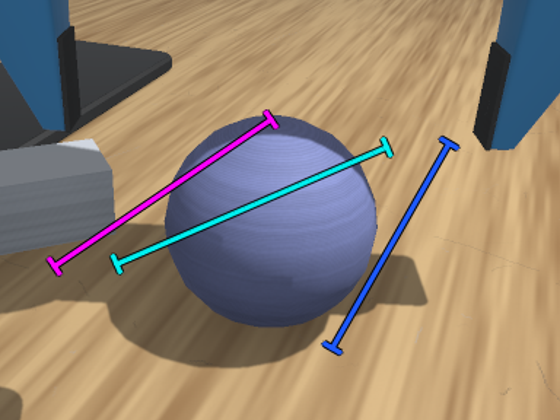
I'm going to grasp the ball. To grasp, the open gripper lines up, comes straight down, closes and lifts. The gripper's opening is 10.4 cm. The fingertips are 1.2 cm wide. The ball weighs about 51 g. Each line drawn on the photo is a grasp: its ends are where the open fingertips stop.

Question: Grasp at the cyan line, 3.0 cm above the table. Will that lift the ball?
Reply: Yes
